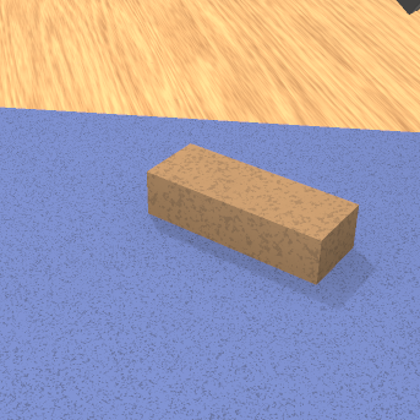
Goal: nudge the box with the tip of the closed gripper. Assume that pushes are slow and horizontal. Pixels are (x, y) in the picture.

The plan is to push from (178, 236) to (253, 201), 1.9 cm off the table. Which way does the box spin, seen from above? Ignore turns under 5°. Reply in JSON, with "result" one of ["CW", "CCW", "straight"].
{"result": "straight"}
